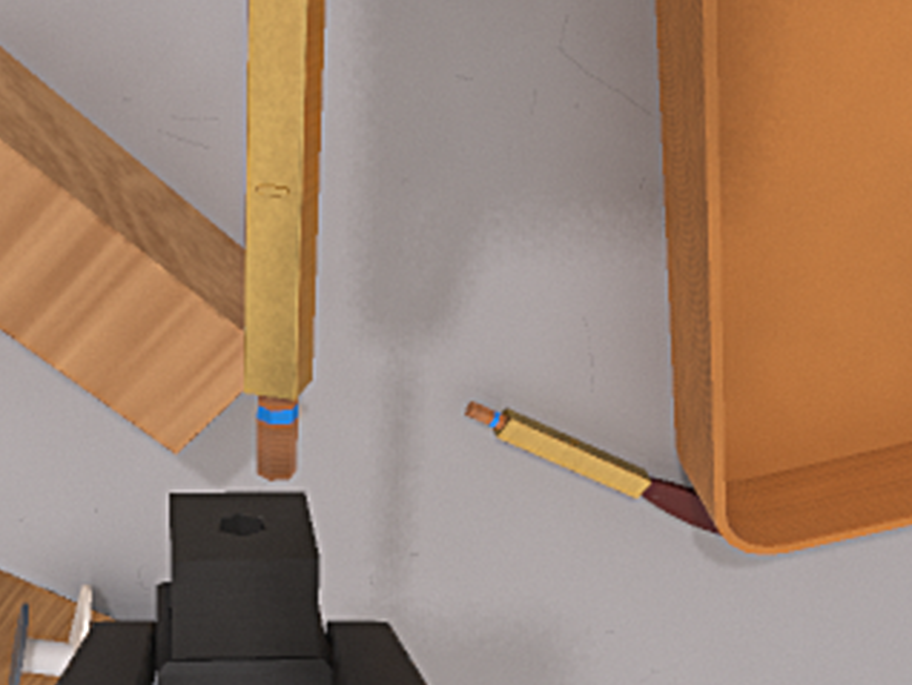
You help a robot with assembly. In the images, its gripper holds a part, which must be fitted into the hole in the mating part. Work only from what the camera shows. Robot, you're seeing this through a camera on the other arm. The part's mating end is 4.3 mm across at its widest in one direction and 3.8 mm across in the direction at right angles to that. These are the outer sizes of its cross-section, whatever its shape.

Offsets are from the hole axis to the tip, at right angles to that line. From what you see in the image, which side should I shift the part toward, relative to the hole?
The left
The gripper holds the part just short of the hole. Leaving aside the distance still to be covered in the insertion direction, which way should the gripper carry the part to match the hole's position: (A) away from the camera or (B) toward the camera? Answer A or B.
B
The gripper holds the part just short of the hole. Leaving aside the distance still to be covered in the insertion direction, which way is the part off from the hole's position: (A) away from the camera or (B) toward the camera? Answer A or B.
A
